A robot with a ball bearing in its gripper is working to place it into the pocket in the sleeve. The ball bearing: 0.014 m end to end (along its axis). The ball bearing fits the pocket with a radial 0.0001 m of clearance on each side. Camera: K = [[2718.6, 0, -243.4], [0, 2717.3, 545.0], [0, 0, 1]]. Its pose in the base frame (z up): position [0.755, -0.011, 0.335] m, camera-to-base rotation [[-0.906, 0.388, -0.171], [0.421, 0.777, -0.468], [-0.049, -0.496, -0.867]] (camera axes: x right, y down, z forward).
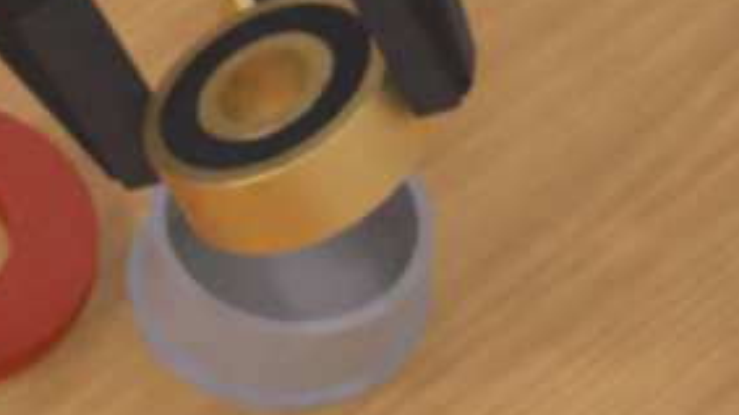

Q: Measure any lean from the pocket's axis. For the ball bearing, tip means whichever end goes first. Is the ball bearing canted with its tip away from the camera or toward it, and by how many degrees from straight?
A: Tip toward the camera, 5°

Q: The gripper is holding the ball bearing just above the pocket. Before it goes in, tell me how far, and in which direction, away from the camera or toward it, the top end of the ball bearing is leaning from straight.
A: 5 degrees, away from the camera

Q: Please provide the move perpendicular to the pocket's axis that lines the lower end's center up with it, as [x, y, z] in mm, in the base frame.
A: [-2.2, -2.8, 0.0]

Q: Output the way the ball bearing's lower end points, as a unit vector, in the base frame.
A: [-0.35, 0.39, -0.85]

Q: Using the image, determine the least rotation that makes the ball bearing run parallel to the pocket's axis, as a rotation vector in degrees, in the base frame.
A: [-23, -21, 0]

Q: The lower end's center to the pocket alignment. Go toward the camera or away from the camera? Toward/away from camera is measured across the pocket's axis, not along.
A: Away

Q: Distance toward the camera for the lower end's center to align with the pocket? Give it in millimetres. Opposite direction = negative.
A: -4

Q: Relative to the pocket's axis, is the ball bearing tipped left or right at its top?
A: Left

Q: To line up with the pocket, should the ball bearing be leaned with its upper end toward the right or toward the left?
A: Its upper end should be leaned toward the right.

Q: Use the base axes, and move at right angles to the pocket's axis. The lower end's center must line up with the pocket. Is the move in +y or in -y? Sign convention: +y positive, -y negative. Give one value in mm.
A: -3

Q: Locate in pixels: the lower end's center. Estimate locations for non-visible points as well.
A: (304, 155)

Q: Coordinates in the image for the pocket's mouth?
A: (291, 218)

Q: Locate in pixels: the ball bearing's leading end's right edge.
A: (429, 127)

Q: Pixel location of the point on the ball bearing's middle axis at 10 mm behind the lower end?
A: (275, 104)

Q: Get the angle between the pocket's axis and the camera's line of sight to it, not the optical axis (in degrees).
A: 37 deg

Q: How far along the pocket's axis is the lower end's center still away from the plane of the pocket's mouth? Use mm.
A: 19 mm

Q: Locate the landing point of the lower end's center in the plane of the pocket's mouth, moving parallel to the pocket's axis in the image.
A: (287, 237)

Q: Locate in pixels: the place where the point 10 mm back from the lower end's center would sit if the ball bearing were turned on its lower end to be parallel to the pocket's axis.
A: (313, 108)
